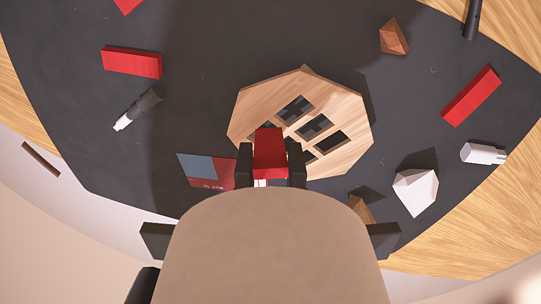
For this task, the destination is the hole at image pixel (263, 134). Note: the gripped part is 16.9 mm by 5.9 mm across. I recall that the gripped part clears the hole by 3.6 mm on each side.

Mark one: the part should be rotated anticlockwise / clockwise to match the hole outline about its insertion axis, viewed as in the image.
anticlockwise
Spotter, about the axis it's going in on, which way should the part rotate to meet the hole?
Counterclockwise
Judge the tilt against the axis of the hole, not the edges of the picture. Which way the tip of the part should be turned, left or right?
It should be turned to the right.
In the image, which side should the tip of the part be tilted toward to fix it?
Right
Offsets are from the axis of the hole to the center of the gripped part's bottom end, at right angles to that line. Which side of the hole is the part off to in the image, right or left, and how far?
Right, 2.9 mm
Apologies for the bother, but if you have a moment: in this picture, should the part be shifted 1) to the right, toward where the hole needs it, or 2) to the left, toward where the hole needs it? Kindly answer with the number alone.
2
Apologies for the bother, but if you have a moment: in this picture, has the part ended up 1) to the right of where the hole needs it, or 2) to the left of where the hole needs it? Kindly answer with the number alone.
1
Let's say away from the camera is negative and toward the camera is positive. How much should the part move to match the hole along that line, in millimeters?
-5.8 mm
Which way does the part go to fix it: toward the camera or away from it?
Away from the camera, 5.8 mm.
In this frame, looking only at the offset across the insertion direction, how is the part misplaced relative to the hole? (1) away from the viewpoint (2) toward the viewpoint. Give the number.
2
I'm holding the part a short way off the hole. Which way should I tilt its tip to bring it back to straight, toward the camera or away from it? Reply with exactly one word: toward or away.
toward
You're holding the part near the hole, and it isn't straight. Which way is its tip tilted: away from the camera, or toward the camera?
away
